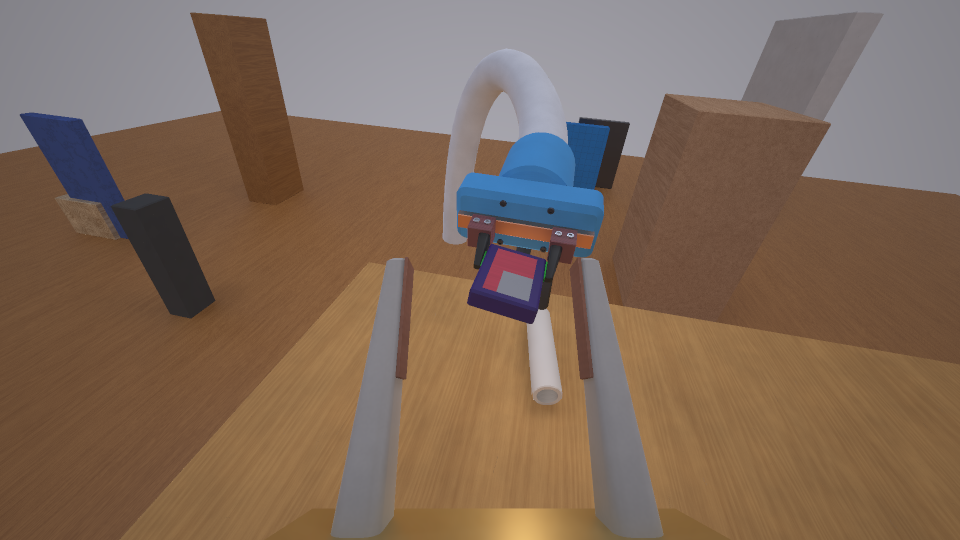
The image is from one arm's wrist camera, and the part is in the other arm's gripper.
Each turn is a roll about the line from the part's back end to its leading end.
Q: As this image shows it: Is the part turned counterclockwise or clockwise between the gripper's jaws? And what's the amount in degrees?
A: clockwise, 7°
